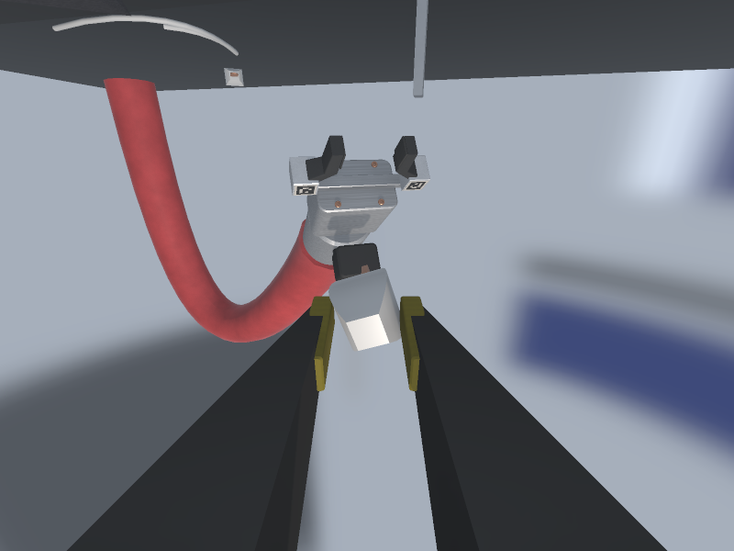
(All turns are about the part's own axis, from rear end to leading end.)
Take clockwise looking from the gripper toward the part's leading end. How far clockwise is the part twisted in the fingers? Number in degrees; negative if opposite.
-18
